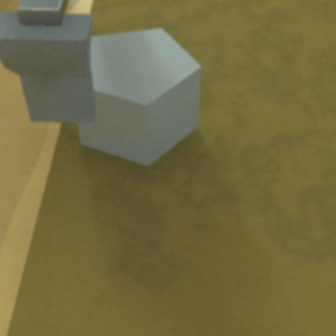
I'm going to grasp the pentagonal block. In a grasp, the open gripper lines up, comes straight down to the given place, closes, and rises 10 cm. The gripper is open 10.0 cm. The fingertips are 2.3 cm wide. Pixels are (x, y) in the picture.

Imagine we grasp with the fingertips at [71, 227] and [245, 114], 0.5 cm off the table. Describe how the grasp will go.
A finger catches its edge, and pushes it aside.
